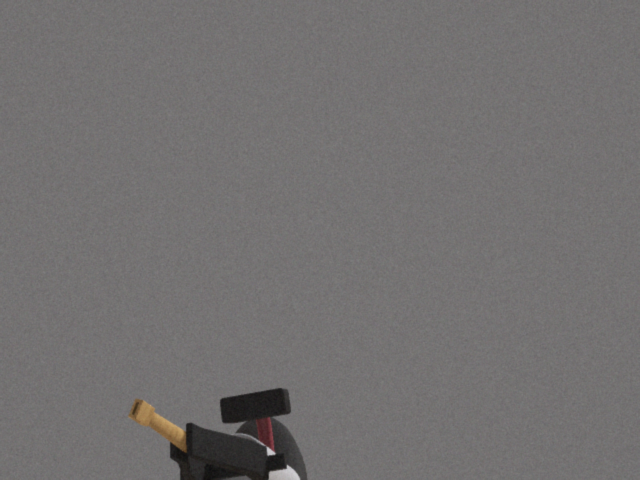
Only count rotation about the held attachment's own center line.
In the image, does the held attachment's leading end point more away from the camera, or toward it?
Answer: Toward
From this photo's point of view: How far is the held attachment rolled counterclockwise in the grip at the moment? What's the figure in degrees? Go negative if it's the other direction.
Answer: -23
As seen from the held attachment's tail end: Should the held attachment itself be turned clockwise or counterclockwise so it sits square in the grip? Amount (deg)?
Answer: Clockwise, 23°
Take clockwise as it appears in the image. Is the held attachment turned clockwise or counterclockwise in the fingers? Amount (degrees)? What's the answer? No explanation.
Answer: Clockwise, 23°
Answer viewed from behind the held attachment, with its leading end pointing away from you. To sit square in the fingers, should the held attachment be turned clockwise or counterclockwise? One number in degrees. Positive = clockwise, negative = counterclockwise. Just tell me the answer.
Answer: 23
